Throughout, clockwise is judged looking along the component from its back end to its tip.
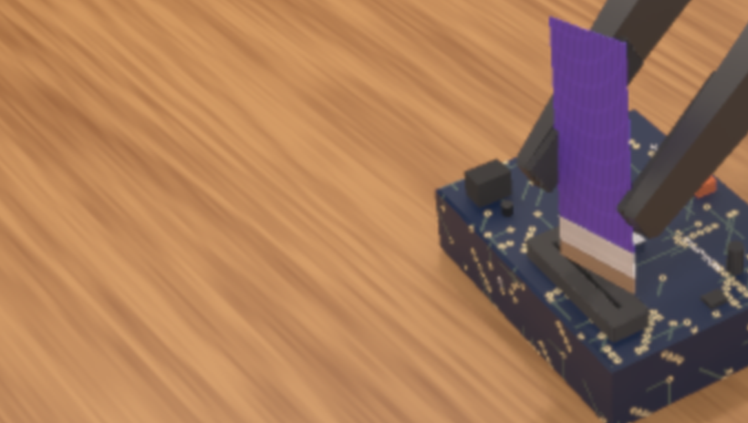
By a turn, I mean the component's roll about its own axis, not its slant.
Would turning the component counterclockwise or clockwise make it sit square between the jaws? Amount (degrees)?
Counterclockwise, 10°

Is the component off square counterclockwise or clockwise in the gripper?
Clockwise
